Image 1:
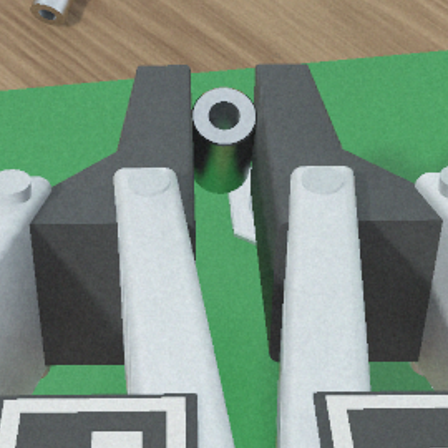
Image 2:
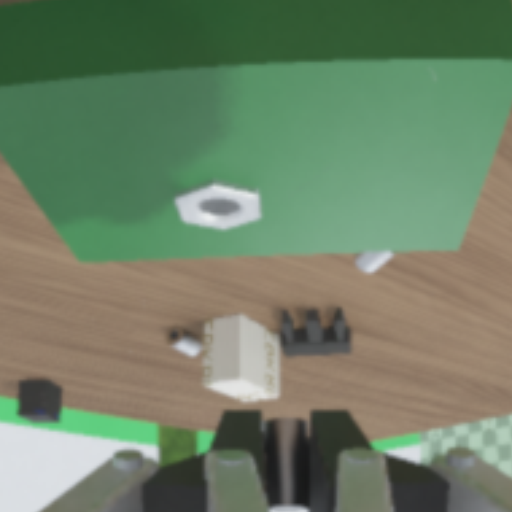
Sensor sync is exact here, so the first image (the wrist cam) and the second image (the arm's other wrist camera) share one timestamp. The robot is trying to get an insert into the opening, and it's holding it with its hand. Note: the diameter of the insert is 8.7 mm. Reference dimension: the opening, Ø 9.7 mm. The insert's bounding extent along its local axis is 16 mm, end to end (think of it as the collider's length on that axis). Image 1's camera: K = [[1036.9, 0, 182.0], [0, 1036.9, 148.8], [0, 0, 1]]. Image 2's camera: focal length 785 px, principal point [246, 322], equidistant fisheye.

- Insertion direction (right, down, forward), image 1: [0.00, 0.42, 0.91]
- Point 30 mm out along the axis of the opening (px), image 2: [217, 336]

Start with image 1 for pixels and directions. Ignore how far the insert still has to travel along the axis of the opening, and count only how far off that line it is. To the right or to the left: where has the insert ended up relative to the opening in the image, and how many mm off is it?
To the left, 10.4 mm

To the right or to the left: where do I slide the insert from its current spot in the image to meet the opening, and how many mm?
To the right, 10.4 mm
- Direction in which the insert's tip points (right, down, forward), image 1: [0.00, 0.42, 0.91]
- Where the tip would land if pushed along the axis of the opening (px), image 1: [210, 274]
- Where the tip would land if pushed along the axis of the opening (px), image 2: [281, 178]
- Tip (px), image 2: [285, 422]
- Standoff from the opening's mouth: 51.3 mm
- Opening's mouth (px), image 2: [218, 209]
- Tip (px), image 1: [220, 166]
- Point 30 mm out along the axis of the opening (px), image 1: [292, 136]
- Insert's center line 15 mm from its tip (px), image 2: [286, 502]
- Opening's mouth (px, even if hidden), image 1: [277, 202]
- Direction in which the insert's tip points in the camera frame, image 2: [0.00, -0.95, 0.32]

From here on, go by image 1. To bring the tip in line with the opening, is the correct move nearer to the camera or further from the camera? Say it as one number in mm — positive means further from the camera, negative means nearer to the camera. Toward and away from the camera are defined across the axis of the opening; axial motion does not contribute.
+17.0

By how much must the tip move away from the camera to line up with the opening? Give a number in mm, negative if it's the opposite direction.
+17.0

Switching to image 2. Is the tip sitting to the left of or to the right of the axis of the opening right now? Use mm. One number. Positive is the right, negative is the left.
+13.5

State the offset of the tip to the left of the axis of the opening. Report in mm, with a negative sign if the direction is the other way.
-13.5
